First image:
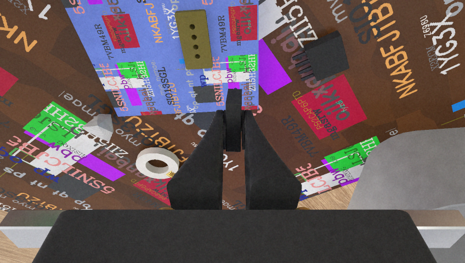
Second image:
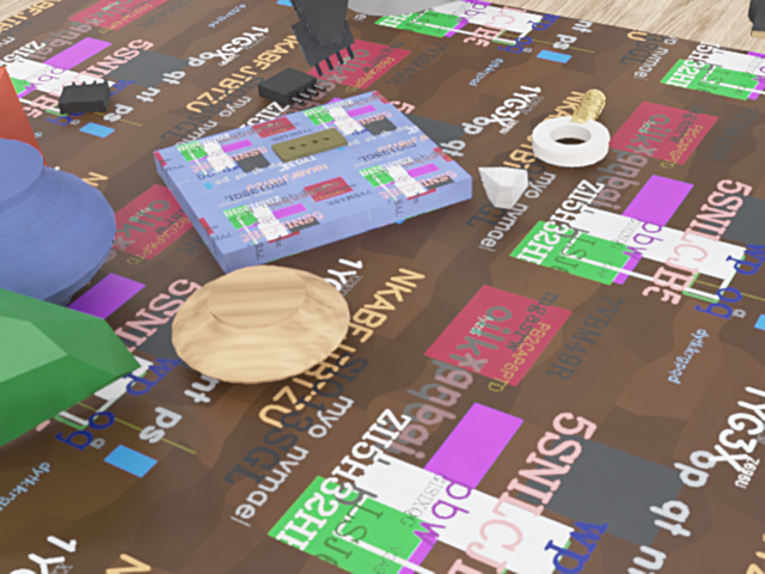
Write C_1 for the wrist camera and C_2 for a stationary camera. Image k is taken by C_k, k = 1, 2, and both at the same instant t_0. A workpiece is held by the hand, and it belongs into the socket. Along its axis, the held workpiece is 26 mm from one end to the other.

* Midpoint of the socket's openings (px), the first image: (194, 42)
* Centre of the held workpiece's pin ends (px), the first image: (235, 104)
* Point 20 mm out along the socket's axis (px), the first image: (190, 64)
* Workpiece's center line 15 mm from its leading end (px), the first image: (234, 117)
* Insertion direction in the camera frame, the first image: [-0.01, -0.70, 0.71]
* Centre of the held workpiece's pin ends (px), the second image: (336, 66)
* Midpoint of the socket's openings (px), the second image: (309, 142)
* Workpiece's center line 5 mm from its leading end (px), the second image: (332, 56)
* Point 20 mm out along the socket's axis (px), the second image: (304, 99)
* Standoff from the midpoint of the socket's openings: 21 mm
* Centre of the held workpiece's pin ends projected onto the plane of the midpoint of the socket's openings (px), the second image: (340, 111)
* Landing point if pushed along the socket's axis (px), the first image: (234, 79)
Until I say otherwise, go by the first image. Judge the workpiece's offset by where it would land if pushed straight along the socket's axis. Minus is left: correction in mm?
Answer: -22 mm
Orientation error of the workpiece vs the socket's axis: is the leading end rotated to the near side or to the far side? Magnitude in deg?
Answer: 17° to the far side
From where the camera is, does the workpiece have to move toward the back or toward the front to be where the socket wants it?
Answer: front
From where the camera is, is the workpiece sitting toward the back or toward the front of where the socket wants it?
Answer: back
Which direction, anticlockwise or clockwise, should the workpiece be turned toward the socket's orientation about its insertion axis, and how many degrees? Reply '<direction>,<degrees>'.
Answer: anticlockwise,4
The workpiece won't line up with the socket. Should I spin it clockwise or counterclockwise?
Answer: Spin it 4° counterclockwise.
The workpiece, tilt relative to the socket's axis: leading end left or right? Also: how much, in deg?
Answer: 4° right
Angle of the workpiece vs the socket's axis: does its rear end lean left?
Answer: Yes
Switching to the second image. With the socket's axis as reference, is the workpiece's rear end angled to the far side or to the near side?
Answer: Near side
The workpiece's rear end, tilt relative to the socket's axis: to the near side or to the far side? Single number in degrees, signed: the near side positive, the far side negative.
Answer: +8
